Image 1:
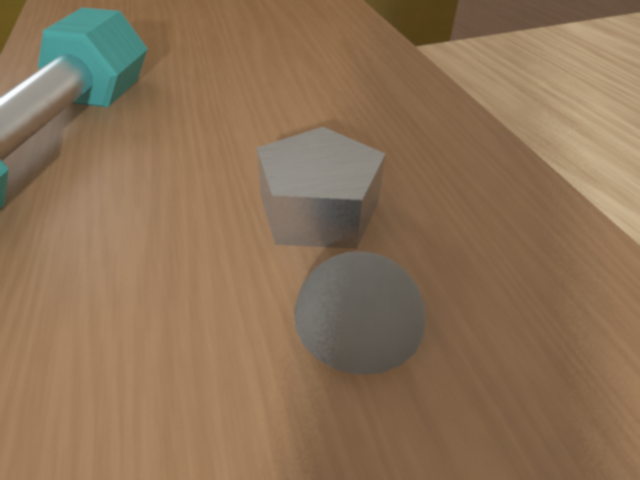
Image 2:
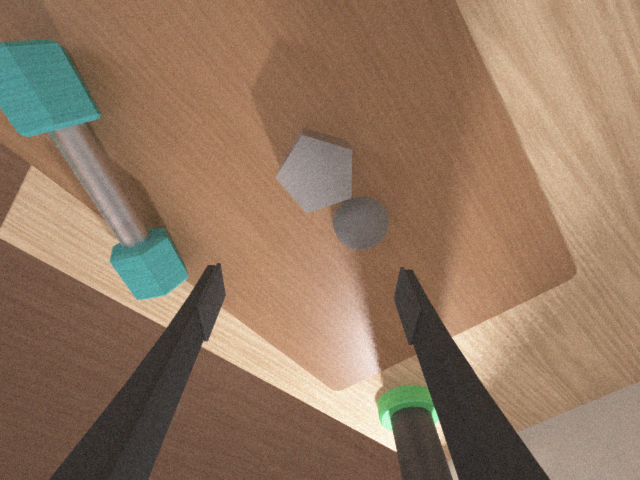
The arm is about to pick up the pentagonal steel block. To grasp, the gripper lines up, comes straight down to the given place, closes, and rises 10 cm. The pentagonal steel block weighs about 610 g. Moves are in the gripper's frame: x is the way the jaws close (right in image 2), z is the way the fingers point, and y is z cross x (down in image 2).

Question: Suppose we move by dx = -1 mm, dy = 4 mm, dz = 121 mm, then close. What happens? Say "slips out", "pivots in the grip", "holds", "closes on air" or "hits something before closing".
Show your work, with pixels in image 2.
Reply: Open fingertips: [264, 187] and [358, 190]
Their height above the table: 35 mm
Way in: clear.
Between the pads: nothing. They close 5 mm short of it.
Answer: closes on air
